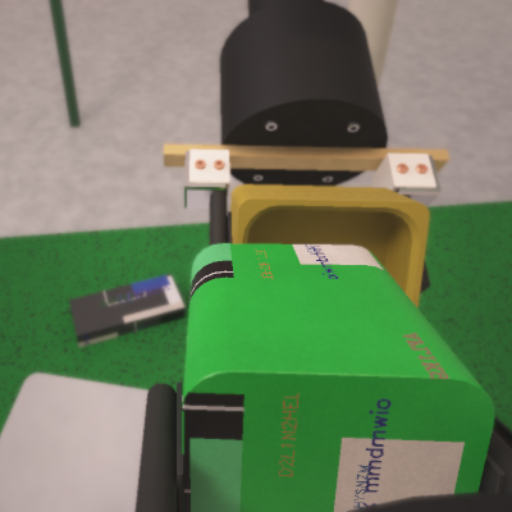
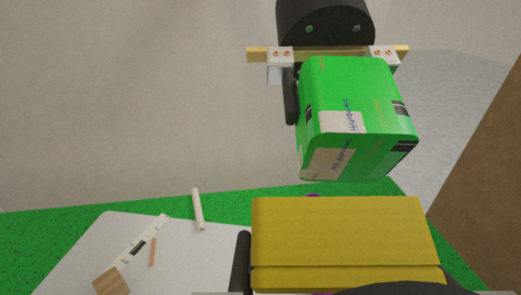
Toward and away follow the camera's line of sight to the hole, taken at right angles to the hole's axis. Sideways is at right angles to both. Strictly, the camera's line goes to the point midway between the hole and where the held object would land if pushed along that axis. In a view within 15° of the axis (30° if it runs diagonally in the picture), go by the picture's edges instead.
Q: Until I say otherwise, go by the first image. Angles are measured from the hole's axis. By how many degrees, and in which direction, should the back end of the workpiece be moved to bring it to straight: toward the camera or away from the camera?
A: 4°, toward the camera
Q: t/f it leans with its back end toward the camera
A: false
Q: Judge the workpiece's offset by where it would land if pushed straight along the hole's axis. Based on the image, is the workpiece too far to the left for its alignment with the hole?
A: Yes
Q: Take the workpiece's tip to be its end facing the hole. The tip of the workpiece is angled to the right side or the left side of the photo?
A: It is angled to the right side.
